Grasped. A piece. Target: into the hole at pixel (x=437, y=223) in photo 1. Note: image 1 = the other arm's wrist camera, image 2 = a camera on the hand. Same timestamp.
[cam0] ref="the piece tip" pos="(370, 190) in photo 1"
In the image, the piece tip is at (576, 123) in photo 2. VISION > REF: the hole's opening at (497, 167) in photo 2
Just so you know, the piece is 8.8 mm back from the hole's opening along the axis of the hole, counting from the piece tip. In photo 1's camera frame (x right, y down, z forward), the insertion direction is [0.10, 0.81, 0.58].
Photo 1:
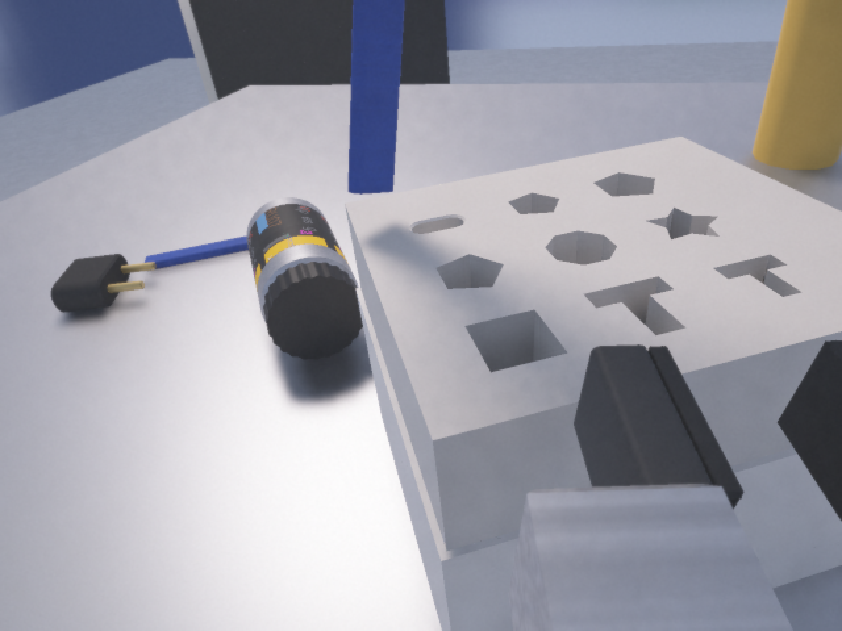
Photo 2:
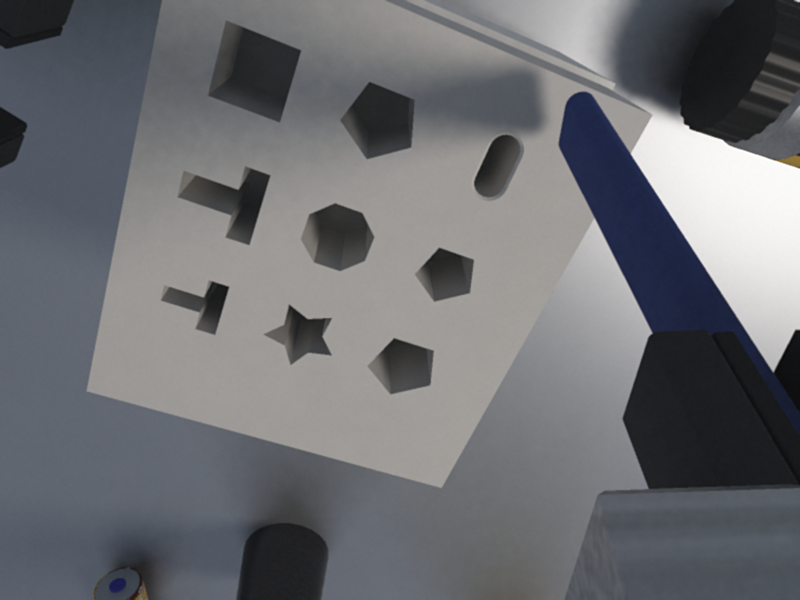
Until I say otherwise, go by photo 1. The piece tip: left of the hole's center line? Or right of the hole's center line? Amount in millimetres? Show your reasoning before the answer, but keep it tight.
Tip at (370, 190), hole at (437, 223)
Gap along the axis ≈ 8.8 mm
Pushed straight in, it lands at (376, 223)
Its miss has a component of 61.1 px left
Scale that way ≈ 3.97 px/mm
Offset = 61.1 / 3.97 = 15.4 mm
Answer: Left, 15.4 mm
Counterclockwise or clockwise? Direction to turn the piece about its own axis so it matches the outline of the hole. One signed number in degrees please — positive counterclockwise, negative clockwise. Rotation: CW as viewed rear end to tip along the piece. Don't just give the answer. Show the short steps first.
Across its tip, its midline runs from (349, 192) to (391, 189)
Matched to the hole, that would run from (346, 190) to (394, 191)
So it's rolled about 23° counterclockwise
Answer: -23
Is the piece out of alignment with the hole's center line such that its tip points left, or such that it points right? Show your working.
Tip at (370, 190)
30 mm back along its center line: (376, 57)
If it were straight, that would be at (350, 60)
The difference has a component of 26.1 px right
At about 4.54 px/mm, that's 26.1 / 4.54 = 5.7 mm
Its rear end leans asin(5.7 / 30) = 11° that way, so its tip points left
Answer: Left
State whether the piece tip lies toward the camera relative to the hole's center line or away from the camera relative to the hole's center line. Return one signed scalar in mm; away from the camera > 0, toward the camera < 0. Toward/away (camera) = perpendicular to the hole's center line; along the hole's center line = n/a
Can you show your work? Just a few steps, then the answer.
Photo 1: tip at (370, 190), hole at (437, 223)
Photo 2: tip at (576, 123), hole at (497, 167)
Let g be the gap along the axis, d the offset away from photo 1's camera, and s the offset to the right in photo 1
s ≈ -15.4 mm
In photo 1 it looks 9.6 mm out along the axis: 0.9 g + 0.44 d + 0.03 s = 9.6
In photo 2 it looks 0.0 mm out along the axis: 0.33 g + 0.83 d + 0.44 s = 0.0
Solving: g = 8.9 mm, d = 4.6 mm
Answer: 4.6
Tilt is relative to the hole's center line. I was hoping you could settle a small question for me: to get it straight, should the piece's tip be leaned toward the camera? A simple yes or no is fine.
No
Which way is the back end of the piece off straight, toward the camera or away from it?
Away from the camera, by 11°.
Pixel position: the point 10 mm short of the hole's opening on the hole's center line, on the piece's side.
(434, 186)
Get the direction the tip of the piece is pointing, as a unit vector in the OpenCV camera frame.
[-0.08, 0.91, 0.41]
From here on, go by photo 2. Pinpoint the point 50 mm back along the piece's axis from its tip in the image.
(689, 322)
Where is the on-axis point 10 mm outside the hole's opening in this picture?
(505, 183)
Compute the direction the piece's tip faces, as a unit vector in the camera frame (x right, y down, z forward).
[-0.08, -0.69, 0.72]
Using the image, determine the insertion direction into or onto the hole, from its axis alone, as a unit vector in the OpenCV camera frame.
[-0.02, -0.48, 0.88]
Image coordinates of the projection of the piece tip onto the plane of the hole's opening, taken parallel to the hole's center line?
(563, 112)
